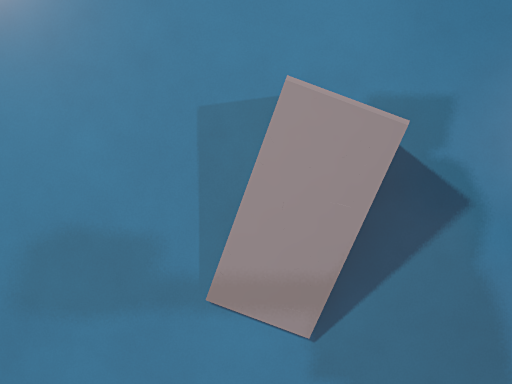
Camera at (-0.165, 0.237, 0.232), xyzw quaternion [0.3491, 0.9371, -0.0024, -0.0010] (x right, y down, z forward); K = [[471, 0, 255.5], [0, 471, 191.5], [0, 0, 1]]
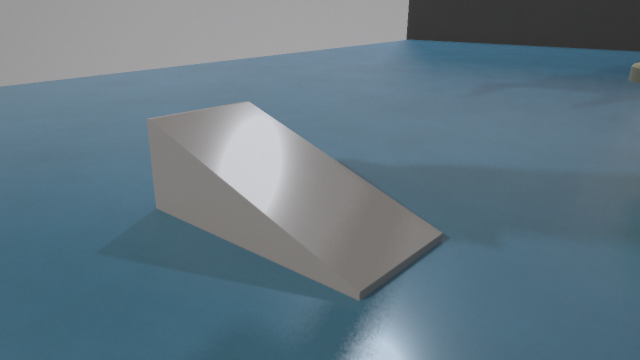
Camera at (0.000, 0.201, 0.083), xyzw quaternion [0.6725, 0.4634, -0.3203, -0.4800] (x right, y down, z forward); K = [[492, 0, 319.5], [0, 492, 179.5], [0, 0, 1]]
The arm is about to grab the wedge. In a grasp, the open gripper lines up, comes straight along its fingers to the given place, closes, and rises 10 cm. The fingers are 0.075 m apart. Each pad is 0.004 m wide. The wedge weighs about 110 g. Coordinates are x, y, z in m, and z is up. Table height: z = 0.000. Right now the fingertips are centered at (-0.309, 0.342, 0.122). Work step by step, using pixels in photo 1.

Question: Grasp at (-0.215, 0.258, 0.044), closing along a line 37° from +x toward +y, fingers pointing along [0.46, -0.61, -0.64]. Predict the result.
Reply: Open fingertips: (366, 244) and (405, 60)
Their height above the table: 0.044 m
Way in: clear.
Between the pads: nothing. They close 0.004 m to the side of it.
Answer: The fingers miss it, and close on air.
